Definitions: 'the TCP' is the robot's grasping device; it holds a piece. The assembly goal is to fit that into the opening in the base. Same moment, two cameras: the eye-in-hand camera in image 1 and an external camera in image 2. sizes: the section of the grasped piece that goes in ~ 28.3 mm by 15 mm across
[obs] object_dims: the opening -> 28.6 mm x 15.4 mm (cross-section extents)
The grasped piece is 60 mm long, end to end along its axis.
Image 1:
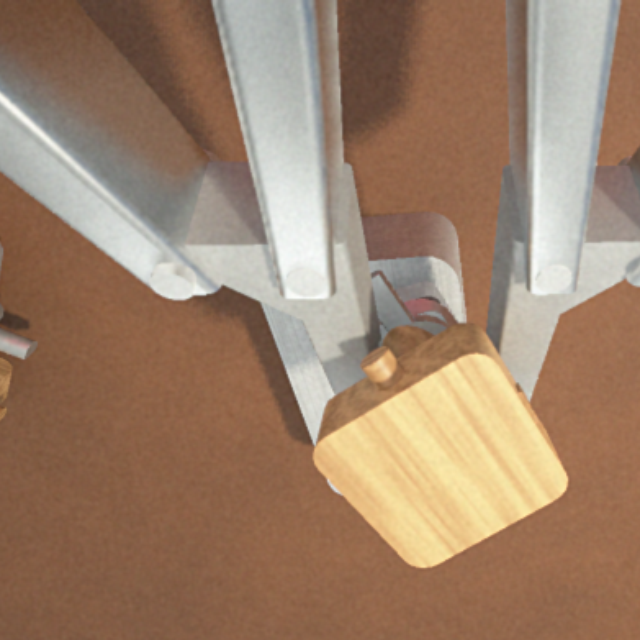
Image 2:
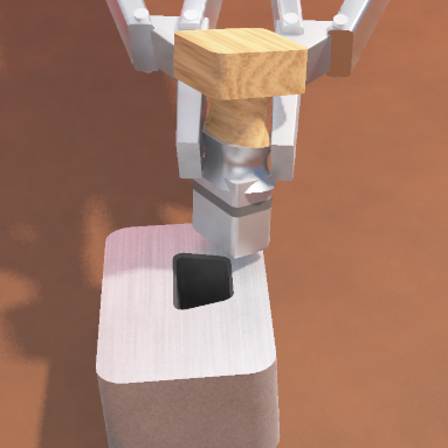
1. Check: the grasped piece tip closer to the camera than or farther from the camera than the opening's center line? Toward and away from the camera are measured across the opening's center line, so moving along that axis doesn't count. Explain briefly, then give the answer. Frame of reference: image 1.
Image 1: tip at (428, 329), opening at (400, 374)
Image 2: tip at (232, 240), opening at (202, 279)
Let g be the gap along the axis, d the offset away from image 1's camera, and s the offset to the right in image 1
s ≈ 6.1 mm
In image 1 it looks -11.9 mm out along the axis: 0.59 g + 0.81 d - 0.03 s = -11.9
In image 2 it looks 11.0 mm out along the axis: 0.84 g - 0.53 d - 0.13 s = 11.0
Solving: g = 3.4 mm, d = -16.9 mm
=> Closer
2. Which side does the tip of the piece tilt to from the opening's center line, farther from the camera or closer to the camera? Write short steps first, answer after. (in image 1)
If it were straight, the piece would be seen about 31° from end-on
It's seen about 21° from end-on
Its tail end leans 31 - 21 = 10° closer to the camera, so its tip points farther from the camera
=> Farther
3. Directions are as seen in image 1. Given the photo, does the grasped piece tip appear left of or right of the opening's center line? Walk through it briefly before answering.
Tip at (428, 329), opening at (400, 374)
Gap along the axis ≈ 3.4 mm
Pushed straight in, it lands at (428, 321)
Its miss has a component of 23.8 px right
Scale that way ≈ 3.89 px/mm
Offset = 23.8 / 3.89 = 6.1 mm
=> Right
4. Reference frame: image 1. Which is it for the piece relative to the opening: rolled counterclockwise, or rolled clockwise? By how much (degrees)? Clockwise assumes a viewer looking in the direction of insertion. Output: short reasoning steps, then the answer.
Across its tip, its midline runs from (403, 343) to (452, 314)
Matched to the opening, that would run from (399, 332) to (456, 325)
So it's rolled about 24° counterclockwise
=> 24° counterclockwise
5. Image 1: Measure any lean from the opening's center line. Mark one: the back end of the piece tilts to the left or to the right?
right
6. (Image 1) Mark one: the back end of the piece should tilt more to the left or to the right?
left
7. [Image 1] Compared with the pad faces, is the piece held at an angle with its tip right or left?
Left
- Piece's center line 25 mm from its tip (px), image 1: (434, 372)
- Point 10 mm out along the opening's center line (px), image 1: (397, 397)
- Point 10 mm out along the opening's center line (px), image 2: (200, 250)
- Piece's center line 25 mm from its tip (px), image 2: (235, 160)
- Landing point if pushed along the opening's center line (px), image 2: (233, 249)
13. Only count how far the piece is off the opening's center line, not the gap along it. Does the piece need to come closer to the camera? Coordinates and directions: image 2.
Yes.
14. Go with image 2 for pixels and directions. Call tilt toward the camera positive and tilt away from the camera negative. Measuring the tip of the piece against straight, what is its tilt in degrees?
+10°
